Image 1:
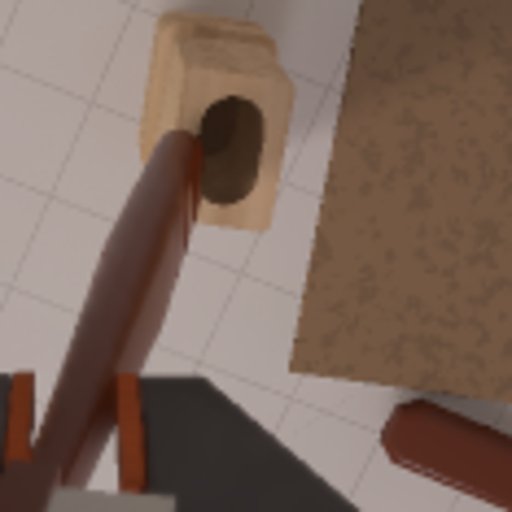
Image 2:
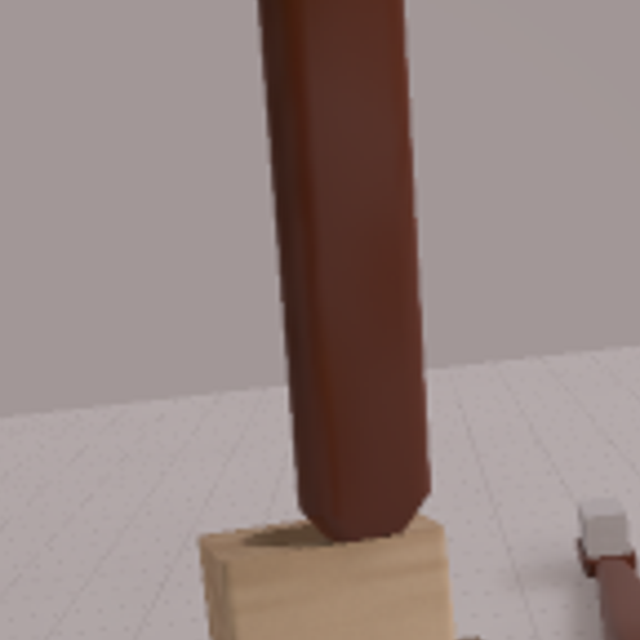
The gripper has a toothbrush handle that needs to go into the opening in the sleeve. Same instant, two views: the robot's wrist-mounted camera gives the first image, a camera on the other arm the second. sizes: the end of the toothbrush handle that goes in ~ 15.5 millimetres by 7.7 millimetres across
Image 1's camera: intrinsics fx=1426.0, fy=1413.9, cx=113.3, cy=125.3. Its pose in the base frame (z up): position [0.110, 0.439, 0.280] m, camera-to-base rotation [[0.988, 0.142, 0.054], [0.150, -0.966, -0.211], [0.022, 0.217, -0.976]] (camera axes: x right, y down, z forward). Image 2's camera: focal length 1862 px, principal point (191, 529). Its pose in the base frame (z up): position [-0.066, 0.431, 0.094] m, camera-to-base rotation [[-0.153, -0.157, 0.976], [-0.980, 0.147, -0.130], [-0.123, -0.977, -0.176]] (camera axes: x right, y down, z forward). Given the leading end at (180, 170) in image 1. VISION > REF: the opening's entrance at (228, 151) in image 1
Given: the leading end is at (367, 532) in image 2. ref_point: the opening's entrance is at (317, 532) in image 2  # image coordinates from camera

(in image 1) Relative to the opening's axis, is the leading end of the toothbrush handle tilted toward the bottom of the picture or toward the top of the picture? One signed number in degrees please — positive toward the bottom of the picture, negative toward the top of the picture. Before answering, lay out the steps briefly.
Leading end at (180, 170)
50 mm back along its center line: (145, 256)
If it were straight, that would be at (206, 265)
The difference has a component of 7.8 px toward the top of the picture
At about 7.34 px/mm, that's 7.8 / 7.34 = 1.1 mm
Its back end leans asin(1.1 / 50) = 1° that way, so its leading end points toward the bottom of the picture
So: 1

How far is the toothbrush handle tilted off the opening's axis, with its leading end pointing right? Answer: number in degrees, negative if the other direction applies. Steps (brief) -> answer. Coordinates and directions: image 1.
Leading end at (180, 170)
50 mm back along its center line: (145, 256)
If it were straight, that would be at (206, 265)
The difference has a component of 61.2 px left
At about 7.74 px/mm, that's 61.2 / 7.74 = 7.9 mm
Its back end leans asin(7.9 / 50) = 9° that way, so its leading end points right
So: 9

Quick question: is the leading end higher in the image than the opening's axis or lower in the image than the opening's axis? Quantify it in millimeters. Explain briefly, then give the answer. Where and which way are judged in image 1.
Leading end at (180, 170), opening at (228, 151)
Gap along the axis ≈ 0.6 mm
Pushed straight in, it lands at (180, 169)
Its miss has a component of 17.8 px toward the bottom of the picture
Scale that way ≈ 5.89 px/mm
Offset = 17.8 / 5.89 = 3.0 mm
So: Lower, 3.0 mm
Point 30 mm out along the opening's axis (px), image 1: (249, 200)
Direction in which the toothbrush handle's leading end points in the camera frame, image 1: [0.14, -0.19, 0.97]
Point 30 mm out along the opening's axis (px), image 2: (287, 273)
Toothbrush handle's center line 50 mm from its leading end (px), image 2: (336, 78)
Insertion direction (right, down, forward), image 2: [0.12, 0.98, 0.18]
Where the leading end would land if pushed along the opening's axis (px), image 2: (367, 537)
